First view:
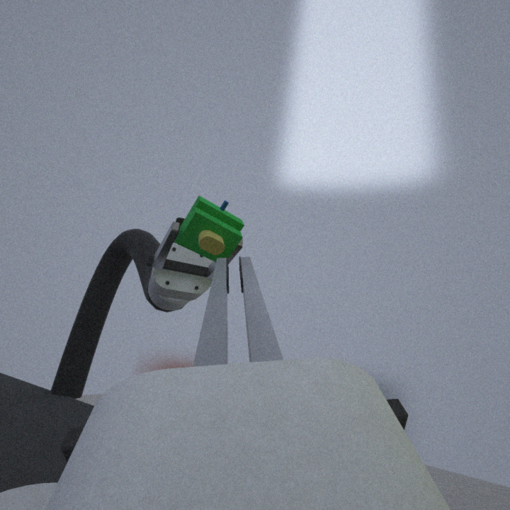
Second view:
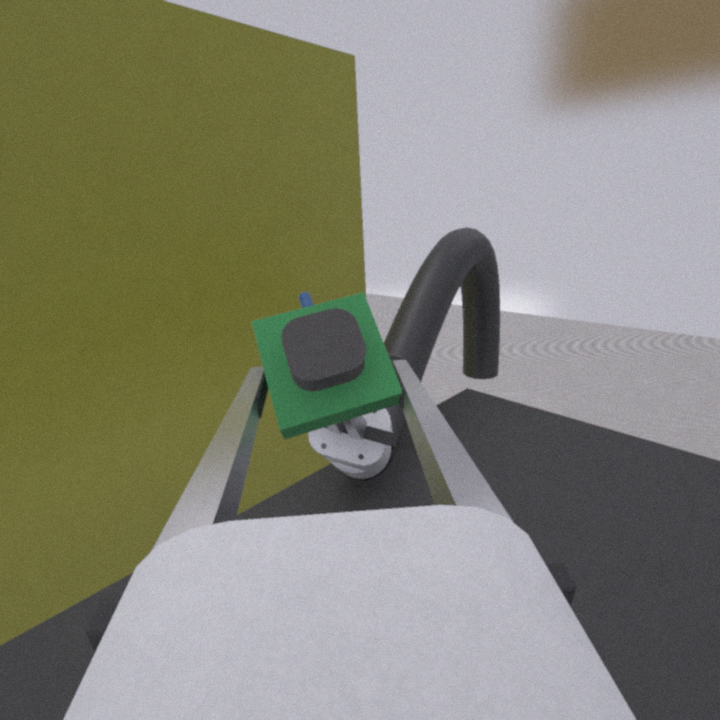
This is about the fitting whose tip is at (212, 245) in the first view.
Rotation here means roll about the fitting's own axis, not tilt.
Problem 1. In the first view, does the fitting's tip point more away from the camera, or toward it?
Toward

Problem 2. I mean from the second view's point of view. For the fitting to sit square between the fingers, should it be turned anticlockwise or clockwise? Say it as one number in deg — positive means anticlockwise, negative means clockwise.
-14

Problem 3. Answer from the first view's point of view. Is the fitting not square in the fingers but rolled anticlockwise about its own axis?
No

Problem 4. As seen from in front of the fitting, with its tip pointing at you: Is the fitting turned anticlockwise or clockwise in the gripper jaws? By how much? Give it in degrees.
Clockwise, 14°
